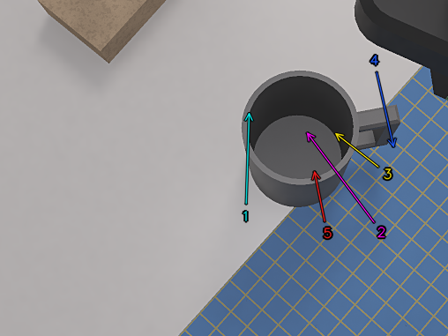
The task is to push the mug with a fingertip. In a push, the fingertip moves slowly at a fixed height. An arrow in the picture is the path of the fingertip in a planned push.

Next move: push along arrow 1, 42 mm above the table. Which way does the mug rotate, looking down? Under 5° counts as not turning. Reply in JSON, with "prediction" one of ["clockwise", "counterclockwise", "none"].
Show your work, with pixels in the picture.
The push goes from [246, 203] to [249, 113].
In the picture, it goes mostly up.
The center of mass is at [307, 144].
The push's line passes left of the center of mass.
Pushing up, left of the center of mass, turns it clockwise.
Answer: {"prediction": "clockwise"}
